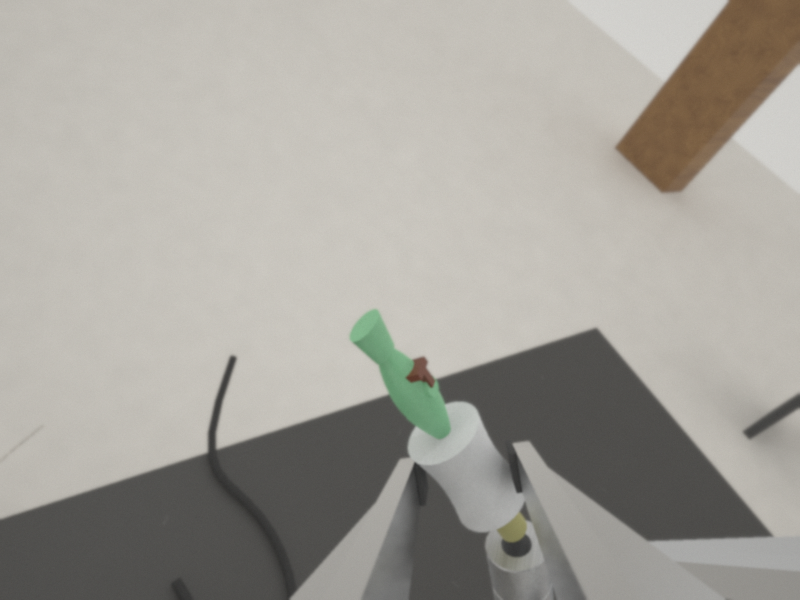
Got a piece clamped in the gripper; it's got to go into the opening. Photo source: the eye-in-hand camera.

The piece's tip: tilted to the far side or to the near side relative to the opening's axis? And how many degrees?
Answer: 0 deg

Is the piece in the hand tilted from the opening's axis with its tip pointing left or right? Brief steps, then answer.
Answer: Tip at (514, 529)
50 mm back along its center line: (435, 421)
If it were straight, that would be at (497, 407)
The difference has a component of 63.6 px left
At about 3.66 px/mm, that's 63.6 / 3.66 = 17.4 mm
Its tail end leans asin(17.4 / 50) = 20° that way, so its tip points right
So: Right

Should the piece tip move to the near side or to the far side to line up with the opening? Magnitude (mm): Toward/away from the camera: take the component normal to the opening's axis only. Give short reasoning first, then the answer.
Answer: Tip at (514, 529), opening at (516, 544)
Gap along the axis ≈ 3.5 mm
Pushed straight in, it lands at (515, 537)
Its miss has a component of 7.1 px to the far side
Scale that way ≈ 2.77 px/mm
Offset = 7.1 / 2.77 = 2.6 mm
So: 2.6 mm to the near side

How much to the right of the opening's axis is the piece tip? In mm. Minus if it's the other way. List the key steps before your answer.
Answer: Tip at (514, 529), opening at (516, 544)
Gap along the axis ≈ 3.5 mm
Pushed straight in, it lands at (515, 537)
Its miss has a component of 0.2 px left
Scale that way ≈ 3.23 px/mm
Offset = 0.2 / 3.23 = 0.1 mm
So: -0.1
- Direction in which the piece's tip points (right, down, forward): [0.52, 0.75, 0.41]
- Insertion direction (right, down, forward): [0.19, 0.85, 0.49]
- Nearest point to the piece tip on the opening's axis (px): (515, 536)
